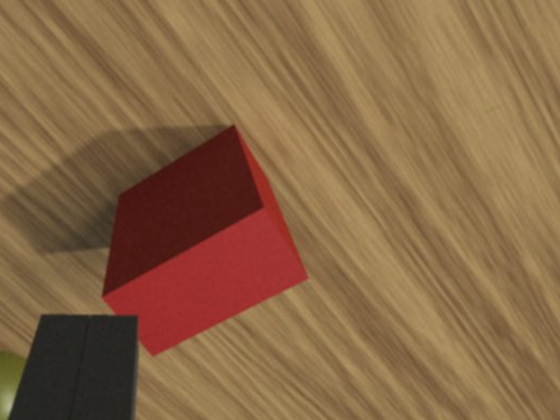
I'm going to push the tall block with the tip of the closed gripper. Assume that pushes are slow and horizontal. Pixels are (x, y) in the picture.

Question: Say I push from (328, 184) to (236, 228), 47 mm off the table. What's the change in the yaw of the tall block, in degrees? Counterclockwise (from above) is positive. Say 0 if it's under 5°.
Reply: 0
